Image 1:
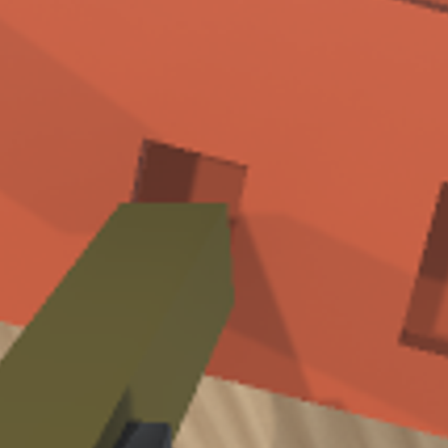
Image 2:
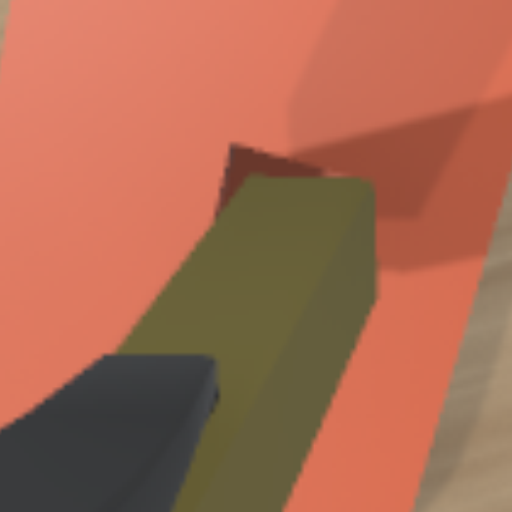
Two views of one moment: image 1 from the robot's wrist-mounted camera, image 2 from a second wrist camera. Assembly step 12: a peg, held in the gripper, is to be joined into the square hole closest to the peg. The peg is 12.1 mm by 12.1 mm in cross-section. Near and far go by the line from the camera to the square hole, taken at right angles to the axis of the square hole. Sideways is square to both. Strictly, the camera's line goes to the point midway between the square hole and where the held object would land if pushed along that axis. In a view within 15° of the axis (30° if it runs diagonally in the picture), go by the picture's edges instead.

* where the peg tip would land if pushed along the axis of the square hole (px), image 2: (323,218)
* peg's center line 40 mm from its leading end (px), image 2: (213,410)
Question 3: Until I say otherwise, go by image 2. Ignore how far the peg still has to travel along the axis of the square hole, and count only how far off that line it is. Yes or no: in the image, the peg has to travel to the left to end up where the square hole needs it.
Yes
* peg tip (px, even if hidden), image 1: (179,251)
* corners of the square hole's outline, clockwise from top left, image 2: (230,142), (353,177), (325,287), (205,254)
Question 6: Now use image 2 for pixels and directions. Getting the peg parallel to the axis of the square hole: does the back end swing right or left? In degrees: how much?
right, 2.0 degrees
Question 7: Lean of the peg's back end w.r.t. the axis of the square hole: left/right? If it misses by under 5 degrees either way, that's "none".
none
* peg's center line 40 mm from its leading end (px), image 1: (91,402)
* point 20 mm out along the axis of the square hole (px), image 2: (236,295)
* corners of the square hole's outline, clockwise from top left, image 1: (142,137), (248,166), (227,263), (124,236)
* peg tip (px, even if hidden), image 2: (315,234)
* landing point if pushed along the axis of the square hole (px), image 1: (187,237)
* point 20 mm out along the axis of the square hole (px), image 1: (143,265)
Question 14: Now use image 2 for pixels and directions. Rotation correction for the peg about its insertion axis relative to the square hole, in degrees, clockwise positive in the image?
+16.0
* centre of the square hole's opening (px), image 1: (185,201)
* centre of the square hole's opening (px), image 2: (278,216)
